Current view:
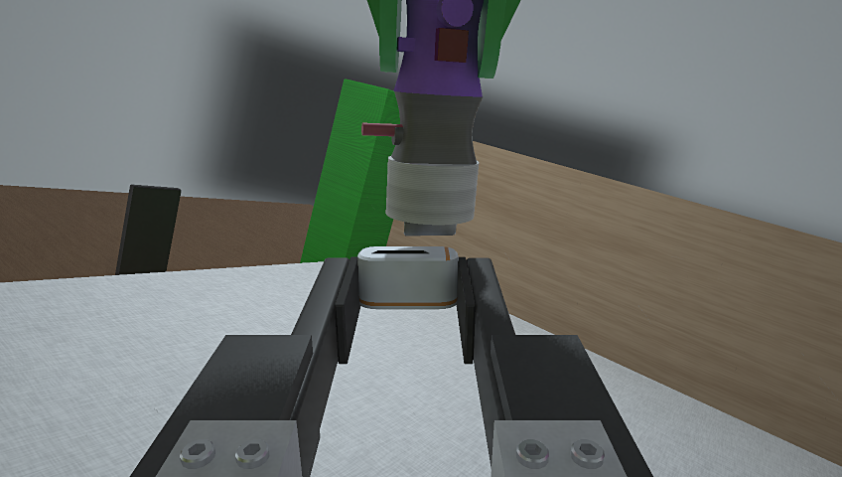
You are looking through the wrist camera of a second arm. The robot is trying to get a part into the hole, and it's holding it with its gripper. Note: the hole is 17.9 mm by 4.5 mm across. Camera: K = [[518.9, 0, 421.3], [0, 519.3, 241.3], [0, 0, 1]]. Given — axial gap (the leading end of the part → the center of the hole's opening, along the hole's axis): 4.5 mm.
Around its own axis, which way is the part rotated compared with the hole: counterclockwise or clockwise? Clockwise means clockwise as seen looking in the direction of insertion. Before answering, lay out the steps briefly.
Across its leading end, its midline runs from (405, 234) to (452, 233)
Matched to the hole, that would run from (404, 232) to (453, 235)
So it's rolled about 14° counterclockwise
Answer: counterclockwise

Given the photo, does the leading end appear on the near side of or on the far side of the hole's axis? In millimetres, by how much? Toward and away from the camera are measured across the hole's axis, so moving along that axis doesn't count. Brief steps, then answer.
Leading end at (428, 234), hole at (400, 252)
Gap along the axis ≈ 4.5 mm
Pushed straight in, it lands at (428, 247)
Its miss has a component of 4.3 px to the far side
Scale that way ≈ 0.82 px/mm
Offset = 4.3 / 0.82 = 5.2 mm
Answer: far side, 5.2 mm

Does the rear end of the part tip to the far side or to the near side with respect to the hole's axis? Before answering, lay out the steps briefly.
If it were straight, the part would be seen about 77° from end-on
It's seen about 73° from end-on
Its rear end leans 77 - 73 = 4° to the near side, so its leading end points to the far side
Answer: near side
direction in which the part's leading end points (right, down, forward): [-0.06, 0.95, 0.30]
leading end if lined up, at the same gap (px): (400, 237)
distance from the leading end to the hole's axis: 10.3 mm
